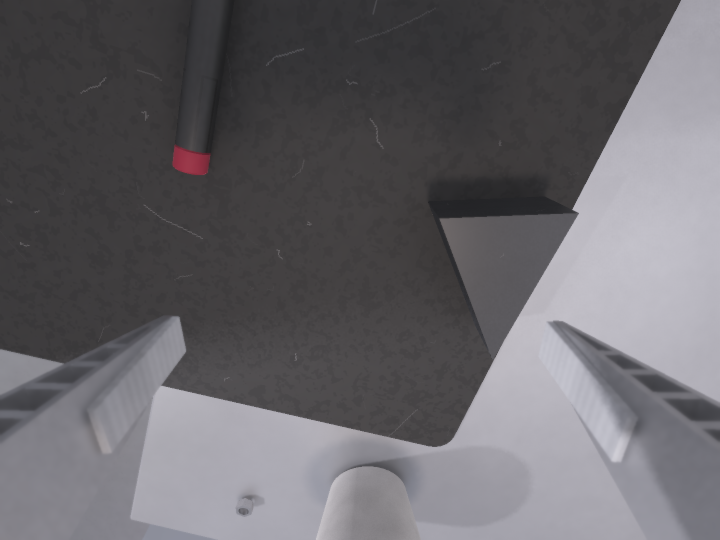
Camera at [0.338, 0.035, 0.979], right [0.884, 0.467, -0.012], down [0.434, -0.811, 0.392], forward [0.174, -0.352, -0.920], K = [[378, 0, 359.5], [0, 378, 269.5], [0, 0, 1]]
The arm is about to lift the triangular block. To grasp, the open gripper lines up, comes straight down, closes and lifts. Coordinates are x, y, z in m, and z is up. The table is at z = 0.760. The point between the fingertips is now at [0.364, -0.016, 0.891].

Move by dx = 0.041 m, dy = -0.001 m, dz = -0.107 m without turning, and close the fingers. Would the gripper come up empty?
Yes
